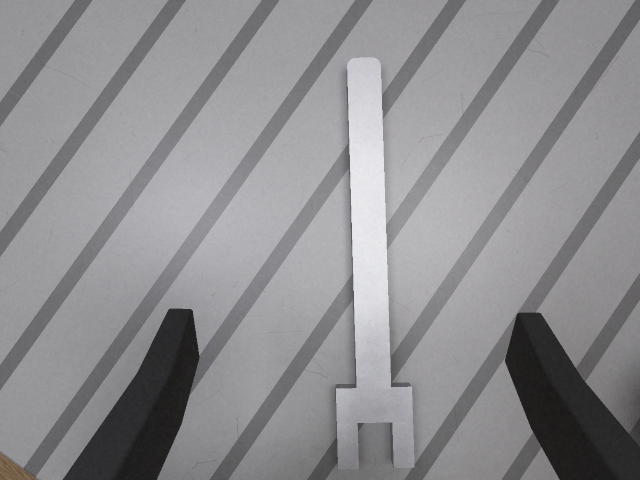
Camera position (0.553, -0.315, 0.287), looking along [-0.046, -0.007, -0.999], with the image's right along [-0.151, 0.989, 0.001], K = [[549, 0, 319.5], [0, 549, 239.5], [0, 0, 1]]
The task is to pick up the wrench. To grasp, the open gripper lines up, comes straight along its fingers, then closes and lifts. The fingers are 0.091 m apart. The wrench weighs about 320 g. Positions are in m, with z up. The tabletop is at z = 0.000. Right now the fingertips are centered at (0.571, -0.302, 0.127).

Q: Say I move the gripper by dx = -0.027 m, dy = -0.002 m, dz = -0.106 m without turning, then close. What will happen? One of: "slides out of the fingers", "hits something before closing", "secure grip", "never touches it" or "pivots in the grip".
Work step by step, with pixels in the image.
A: Open fingertips: (250, 250) and (438, 252)
Their height above the table: 0.021 m
Way in: clear.
Between the pads: nothing. They close 0.007 m short of it.
Answer: never touches it
